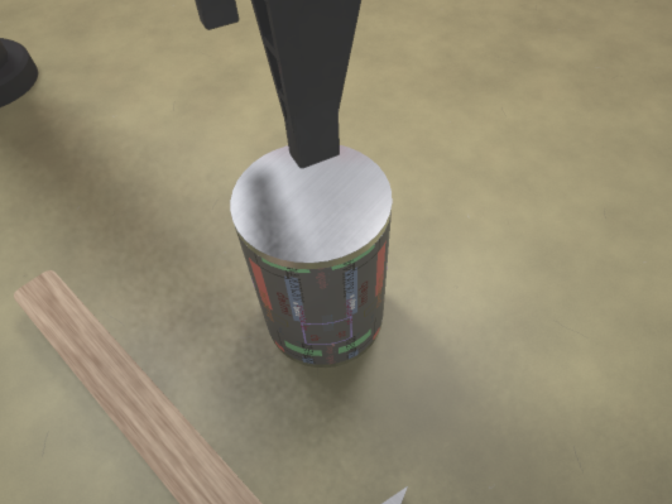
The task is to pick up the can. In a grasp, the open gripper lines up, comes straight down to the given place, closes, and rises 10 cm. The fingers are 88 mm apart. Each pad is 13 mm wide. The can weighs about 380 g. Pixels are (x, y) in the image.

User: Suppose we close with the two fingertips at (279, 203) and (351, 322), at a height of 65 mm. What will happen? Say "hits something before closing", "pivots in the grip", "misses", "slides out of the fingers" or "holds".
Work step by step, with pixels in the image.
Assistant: Way in: clear.
The fingers overlap it by 45 mm from their tips.
Width at the pads: 73 mm
Once gripped, the pads press on it head-on.
Weight: about 380 g
Center of mass: (319, 264), 4 mm horizontally from the middle of where it's gripped
The pads can hold that.
Answer: holds
